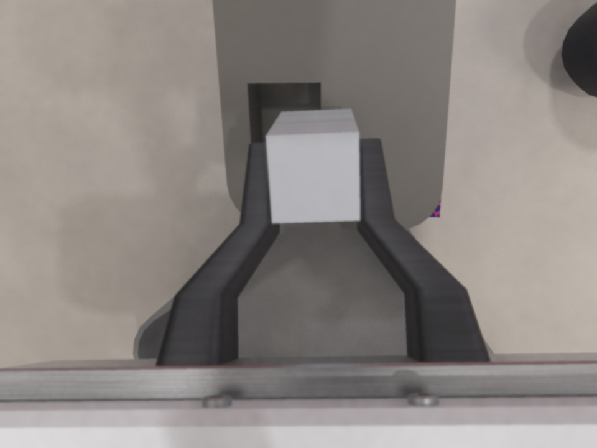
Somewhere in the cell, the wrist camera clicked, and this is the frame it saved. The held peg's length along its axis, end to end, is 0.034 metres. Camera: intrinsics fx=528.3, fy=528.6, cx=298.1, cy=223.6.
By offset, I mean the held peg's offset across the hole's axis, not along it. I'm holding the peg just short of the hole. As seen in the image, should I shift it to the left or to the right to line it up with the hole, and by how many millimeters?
To the left, 10 mm
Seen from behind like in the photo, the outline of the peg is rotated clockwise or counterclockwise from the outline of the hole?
counterclockwise
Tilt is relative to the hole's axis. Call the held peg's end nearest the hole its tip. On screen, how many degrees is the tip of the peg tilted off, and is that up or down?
2°, down
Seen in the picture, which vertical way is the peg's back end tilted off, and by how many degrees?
Up, 2°
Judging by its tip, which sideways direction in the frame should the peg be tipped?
Right
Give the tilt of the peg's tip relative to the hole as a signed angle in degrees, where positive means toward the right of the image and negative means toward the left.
-7°
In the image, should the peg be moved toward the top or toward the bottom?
Top
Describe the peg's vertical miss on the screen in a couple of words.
Too far down
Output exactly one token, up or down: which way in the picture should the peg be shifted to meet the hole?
up
